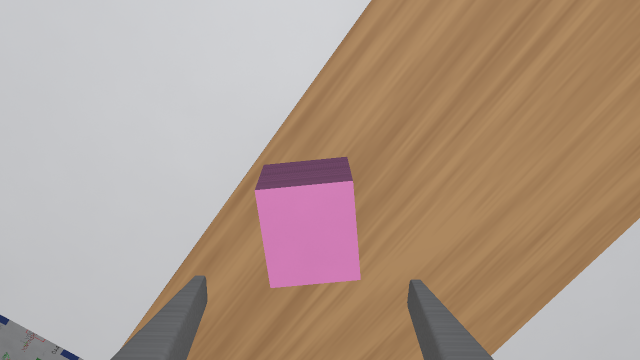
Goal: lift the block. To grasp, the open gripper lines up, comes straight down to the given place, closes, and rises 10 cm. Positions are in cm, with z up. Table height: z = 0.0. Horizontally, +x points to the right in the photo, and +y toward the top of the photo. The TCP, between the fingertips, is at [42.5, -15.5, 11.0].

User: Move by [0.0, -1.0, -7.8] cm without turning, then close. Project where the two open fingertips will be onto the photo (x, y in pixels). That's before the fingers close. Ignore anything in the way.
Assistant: [241, 221] and [377, 224]

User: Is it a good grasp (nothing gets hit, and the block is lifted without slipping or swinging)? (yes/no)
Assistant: yes

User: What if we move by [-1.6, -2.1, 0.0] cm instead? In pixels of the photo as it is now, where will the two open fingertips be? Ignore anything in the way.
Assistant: [170, 334] and [364, 337]

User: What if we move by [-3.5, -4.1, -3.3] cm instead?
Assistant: [157, 323] and [315, 325]
